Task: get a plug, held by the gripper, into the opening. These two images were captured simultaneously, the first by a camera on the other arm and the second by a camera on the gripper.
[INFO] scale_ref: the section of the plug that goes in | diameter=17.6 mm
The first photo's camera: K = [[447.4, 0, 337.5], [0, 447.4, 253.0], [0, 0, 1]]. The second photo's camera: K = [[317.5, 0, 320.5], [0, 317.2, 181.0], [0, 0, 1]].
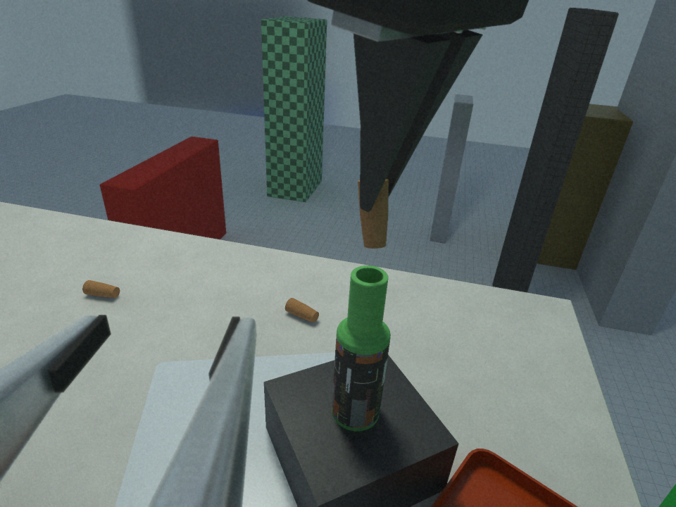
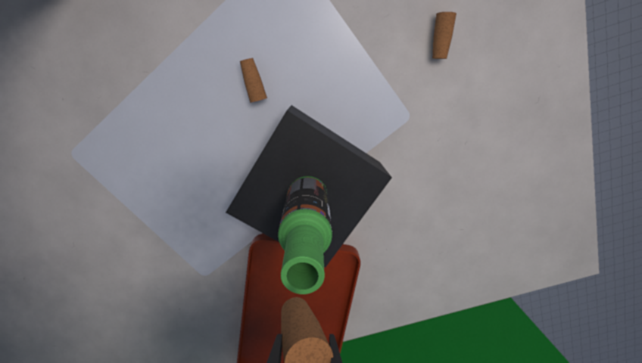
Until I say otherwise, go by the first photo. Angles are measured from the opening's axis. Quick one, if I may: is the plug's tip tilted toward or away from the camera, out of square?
Toward

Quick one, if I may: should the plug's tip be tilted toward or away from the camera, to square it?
Away

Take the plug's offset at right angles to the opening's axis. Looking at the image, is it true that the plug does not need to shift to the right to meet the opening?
Yes

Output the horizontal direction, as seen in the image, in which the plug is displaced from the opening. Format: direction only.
right

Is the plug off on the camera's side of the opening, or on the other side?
the camera's side

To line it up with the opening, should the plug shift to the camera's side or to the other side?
the other side
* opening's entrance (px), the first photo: (369, 275)
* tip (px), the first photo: (375, 245)
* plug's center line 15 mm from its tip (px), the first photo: (374, 222)
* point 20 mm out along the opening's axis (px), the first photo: (372, 249)
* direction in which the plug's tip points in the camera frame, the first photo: [0.05, 0.97, 0.25]
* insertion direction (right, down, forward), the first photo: [-0.05, 0.86, 0.51]
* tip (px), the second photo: (295, 310)
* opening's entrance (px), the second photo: (302, 276)
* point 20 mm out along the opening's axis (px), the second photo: (301, 299)
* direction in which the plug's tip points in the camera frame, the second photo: [-0.21, -0.07, 0.97]
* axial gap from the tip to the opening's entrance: 24.9 mm
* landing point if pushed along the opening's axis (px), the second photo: (297, 280)
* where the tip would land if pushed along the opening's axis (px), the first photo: (371, 278)
